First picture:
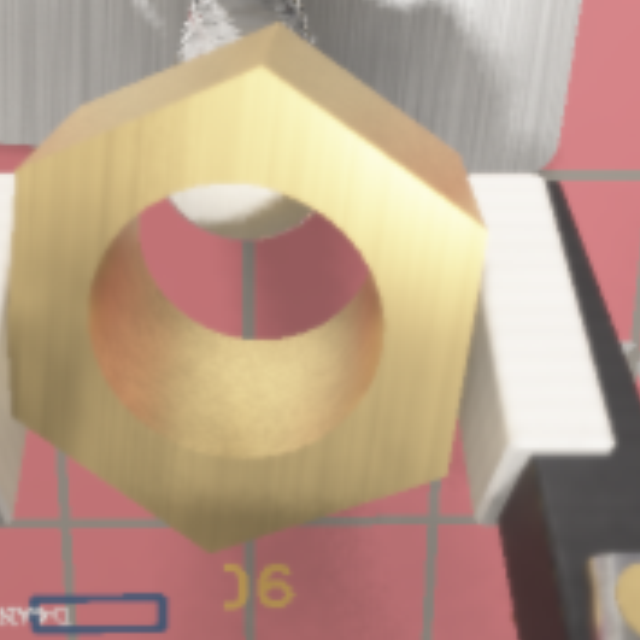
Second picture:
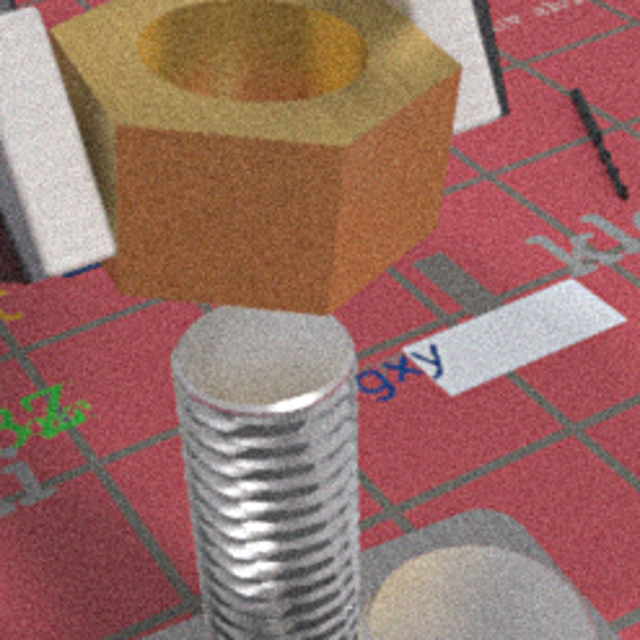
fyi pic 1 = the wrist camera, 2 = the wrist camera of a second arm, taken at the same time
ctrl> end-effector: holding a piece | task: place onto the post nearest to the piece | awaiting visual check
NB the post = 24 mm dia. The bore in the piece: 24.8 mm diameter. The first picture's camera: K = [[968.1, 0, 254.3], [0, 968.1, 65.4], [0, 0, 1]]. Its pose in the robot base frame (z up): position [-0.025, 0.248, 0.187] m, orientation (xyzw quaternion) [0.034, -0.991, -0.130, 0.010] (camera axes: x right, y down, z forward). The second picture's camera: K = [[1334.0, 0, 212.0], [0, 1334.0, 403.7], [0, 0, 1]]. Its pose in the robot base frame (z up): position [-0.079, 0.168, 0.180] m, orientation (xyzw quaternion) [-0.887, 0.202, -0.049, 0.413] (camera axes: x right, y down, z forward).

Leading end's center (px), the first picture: [256, 231]
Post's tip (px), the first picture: [246, 158]
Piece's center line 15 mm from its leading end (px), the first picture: [241, 296]
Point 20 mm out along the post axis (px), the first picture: [247, 225]
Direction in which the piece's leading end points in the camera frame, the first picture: [0.09, -0.22, 0.97]
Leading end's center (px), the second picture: [245, 211]
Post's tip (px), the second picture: [263, 348]
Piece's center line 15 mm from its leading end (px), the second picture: [250, 93]
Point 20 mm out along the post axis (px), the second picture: [253, 215]
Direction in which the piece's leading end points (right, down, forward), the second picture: [-0.03, 0.76, 0.65]
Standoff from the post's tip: 21 mm
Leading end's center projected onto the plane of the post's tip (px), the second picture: [255, 350]
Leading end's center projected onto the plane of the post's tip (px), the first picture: [254, 160]
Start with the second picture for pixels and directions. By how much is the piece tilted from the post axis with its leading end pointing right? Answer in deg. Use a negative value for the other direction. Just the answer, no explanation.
-6
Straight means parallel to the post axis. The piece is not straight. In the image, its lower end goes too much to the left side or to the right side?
left
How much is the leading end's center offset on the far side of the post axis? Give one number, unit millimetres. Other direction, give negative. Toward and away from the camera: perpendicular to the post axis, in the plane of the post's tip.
0
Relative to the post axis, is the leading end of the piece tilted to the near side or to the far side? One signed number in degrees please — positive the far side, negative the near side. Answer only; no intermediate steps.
-1
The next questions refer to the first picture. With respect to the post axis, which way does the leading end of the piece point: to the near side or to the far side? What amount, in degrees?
2 degrees to the far side
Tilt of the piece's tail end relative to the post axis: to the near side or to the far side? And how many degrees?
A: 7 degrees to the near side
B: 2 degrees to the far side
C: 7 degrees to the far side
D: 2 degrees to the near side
D
